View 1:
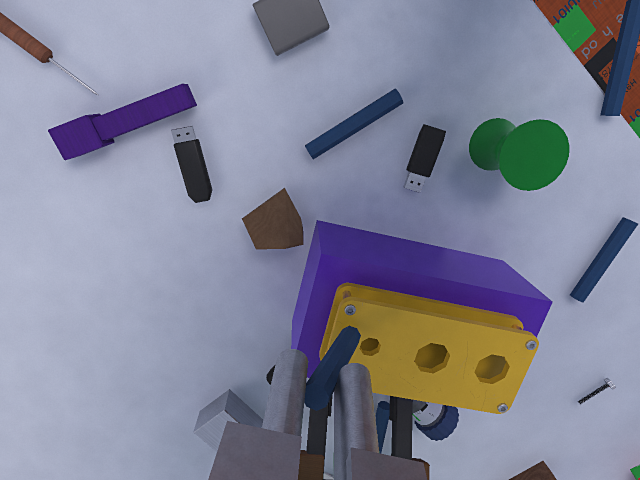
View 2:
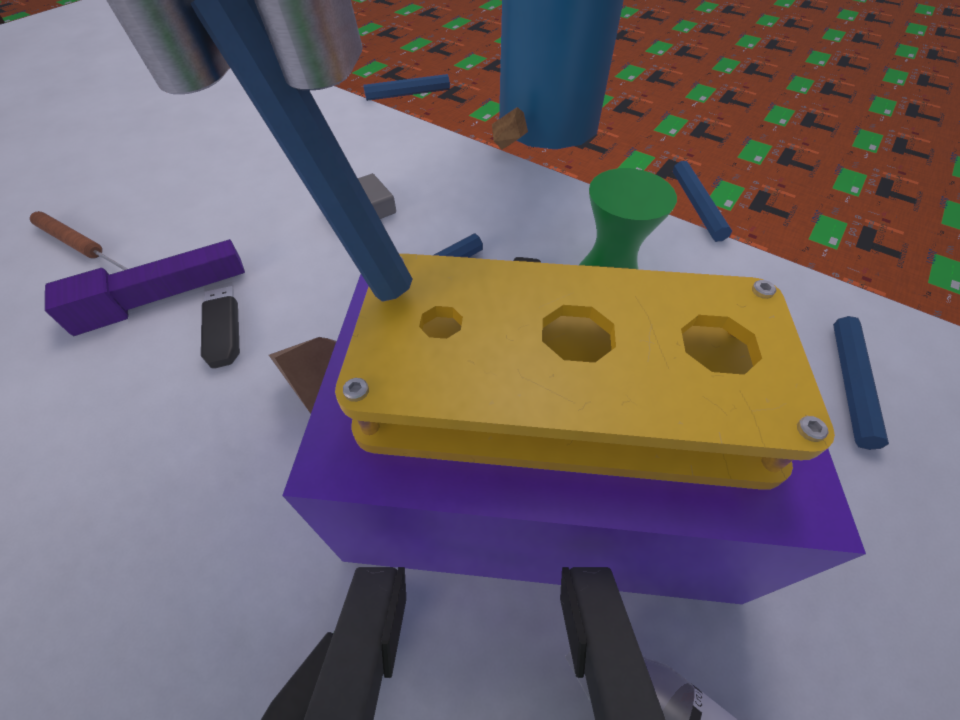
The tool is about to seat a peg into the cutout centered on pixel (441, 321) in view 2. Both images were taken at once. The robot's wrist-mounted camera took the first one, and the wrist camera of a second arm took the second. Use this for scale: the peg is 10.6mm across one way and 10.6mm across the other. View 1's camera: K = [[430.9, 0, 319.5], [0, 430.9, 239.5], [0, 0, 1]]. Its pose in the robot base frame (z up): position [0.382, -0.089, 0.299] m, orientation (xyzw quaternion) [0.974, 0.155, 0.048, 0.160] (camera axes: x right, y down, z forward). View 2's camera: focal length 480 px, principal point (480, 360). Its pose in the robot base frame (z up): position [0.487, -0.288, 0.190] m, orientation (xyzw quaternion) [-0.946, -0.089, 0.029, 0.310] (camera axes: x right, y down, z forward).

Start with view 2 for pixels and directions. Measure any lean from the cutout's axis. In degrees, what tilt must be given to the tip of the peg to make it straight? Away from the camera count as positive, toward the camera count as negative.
+12°
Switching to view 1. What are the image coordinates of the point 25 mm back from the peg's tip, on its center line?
(340, 353)
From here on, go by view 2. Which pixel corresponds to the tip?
(394, 287)
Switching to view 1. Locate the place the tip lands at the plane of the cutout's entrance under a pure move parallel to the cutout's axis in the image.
(349, 331)
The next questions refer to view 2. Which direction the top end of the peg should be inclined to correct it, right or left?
It should be inclined to the right.
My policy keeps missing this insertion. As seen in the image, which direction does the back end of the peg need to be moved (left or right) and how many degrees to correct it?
Right, 18 degrees
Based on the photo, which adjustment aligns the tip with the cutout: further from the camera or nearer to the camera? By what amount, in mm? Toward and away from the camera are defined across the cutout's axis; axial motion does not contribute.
10.9 mm nearer
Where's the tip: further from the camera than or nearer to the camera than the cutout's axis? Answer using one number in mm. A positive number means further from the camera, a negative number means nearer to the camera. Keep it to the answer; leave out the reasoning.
10.9
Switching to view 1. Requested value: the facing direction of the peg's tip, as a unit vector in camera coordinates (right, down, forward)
[0.27, -0.13, 0.95]
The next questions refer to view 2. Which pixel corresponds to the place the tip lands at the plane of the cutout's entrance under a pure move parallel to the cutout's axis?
(396, 298)
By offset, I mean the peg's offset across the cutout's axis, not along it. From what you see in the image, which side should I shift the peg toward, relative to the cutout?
The right
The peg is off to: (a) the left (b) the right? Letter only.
a
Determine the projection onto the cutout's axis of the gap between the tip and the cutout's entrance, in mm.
4.4
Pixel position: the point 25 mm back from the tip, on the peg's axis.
(346, 207)
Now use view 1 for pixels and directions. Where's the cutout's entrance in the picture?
(370, 346)
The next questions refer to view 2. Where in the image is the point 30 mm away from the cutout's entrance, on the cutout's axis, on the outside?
(432, 232)
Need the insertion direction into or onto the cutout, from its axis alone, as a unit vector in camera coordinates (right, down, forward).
[0.00, 0.59, 0.81]
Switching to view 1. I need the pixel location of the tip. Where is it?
(350, 335)
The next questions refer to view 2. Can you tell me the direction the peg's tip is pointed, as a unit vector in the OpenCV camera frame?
[0.33, 0.67, 0.67]
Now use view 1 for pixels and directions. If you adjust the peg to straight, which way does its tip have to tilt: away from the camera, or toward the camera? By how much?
Toward the camera, 15 degrees
